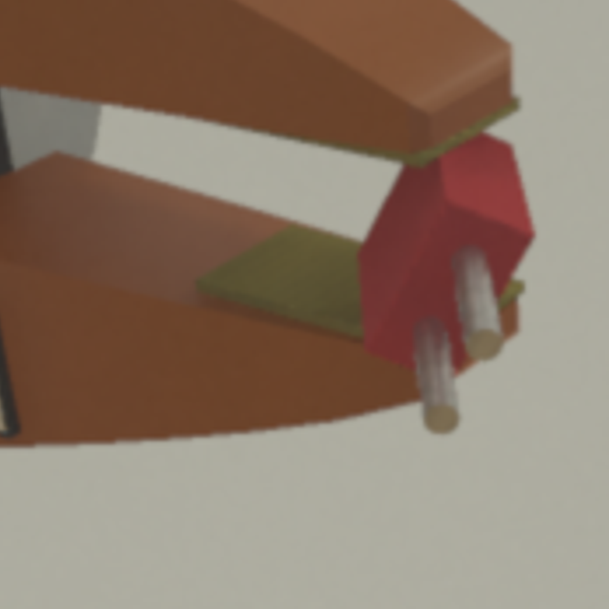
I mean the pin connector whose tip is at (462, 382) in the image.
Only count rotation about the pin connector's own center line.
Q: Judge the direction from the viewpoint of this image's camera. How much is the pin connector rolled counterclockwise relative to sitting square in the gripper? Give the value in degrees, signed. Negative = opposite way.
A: -29.2
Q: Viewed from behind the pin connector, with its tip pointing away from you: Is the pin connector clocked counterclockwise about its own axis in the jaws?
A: yes
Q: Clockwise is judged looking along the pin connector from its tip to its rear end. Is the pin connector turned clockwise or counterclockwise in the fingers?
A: clockwise
